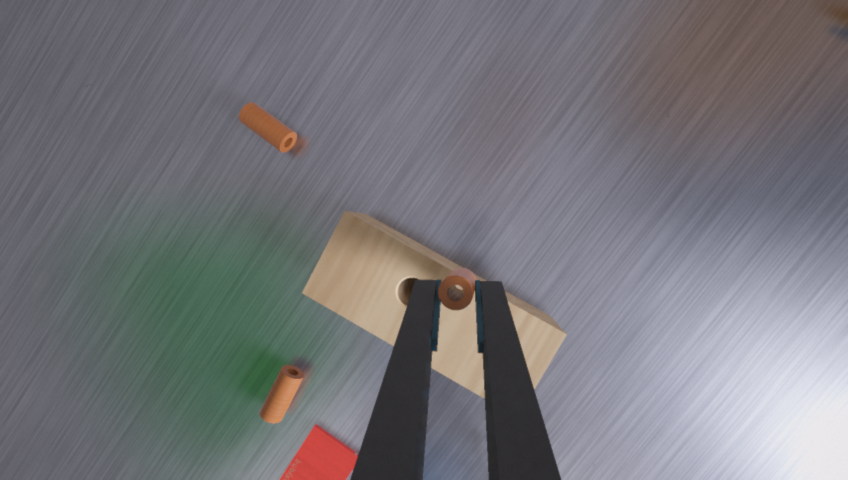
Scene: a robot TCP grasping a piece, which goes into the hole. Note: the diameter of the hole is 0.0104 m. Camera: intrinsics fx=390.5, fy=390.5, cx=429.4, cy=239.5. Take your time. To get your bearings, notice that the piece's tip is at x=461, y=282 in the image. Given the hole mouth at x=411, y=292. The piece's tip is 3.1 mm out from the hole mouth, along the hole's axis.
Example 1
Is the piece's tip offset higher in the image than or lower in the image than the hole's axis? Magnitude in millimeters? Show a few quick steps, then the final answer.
Tip at x=461, y=282, hole at x=411, y=292
Gap along the axis ≈ 3.1 mm
Pushed straight in, it lands at x=461, y=281
Its miss has a component of 12.1 px toward the top of the picture
Scale that way ≈ 2.88 px/mm
Offset = 12.1 / 2.88 = 4.2 mm
Answer: Higher, 4.2 mm
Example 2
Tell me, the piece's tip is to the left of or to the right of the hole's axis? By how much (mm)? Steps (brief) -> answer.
Tip at x=461, y=282, hole at x=411, y=292
Gap along the axis ≈ 3.1 mm
Pushed straight in, it lands at x=461, y=281
Its miss has a component of 50.0 px right
Scale that way ≈ 2.89 px/mm
Offset = 50.0 / 2.89 = 17.3 mm
Answer: Right, 17.3 mm
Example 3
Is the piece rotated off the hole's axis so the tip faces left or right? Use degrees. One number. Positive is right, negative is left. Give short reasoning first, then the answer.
Tip at x=461, y=282
20 mm back along its center line: x=456, y=292
If it were straight, that would be at x=460, y=292
The difference has a component of 4.2 px left
At about 3.52 px/mm, that's 4.2 / 3.52 = 1.2 mm
Its tail end leans asin(1.2 / 20) = 3° that way, so its tip points right
Answer: 3
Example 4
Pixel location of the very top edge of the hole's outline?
x=411, y=277
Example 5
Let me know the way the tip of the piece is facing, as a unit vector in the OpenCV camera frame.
[0.16, -0.03, 0.99]
